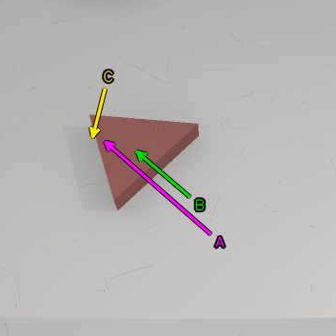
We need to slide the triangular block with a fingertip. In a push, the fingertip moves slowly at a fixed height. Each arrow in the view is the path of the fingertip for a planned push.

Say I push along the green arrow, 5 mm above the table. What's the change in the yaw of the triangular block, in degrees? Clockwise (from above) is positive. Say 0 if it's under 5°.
0
